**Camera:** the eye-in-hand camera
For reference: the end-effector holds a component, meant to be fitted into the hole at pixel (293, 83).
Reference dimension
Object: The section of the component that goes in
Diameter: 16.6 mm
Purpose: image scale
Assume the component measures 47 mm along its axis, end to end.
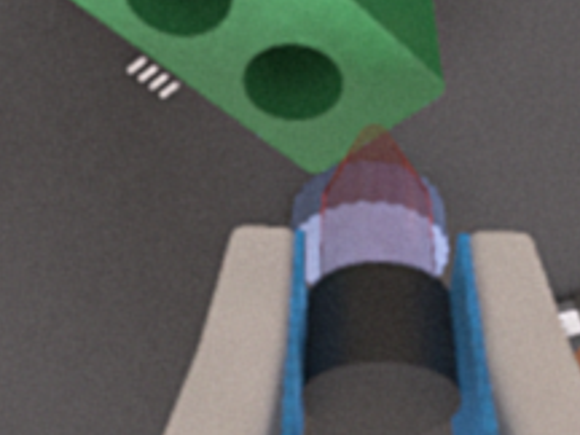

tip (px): [374, 132]
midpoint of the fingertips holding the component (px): [378, 281]
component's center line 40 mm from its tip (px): [379, 351]
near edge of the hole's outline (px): [292, 43]
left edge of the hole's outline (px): [242, 82]
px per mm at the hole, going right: 5.8
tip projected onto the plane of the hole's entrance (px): [373, 98]
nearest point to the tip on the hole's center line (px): [290, 117]

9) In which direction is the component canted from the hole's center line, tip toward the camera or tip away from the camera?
toward

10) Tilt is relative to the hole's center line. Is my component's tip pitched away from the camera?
No.

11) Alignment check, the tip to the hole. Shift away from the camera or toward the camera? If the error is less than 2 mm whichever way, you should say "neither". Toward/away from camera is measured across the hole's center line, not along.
toward

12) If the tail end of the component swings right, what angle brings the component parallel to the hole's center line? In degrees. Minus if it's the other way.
0
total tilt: 2 deg
